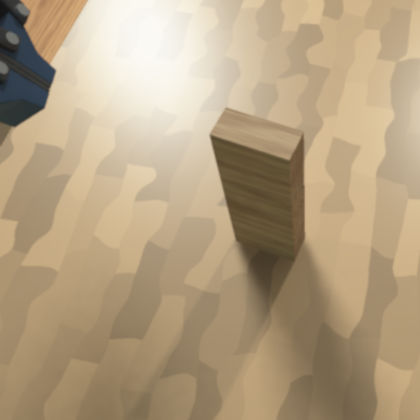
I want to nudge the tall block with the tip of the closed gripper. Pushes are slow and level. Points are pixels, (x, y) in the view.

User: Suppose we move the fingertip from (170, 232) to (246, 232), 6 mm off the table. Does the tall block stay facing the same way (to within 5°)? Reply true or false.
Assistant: true
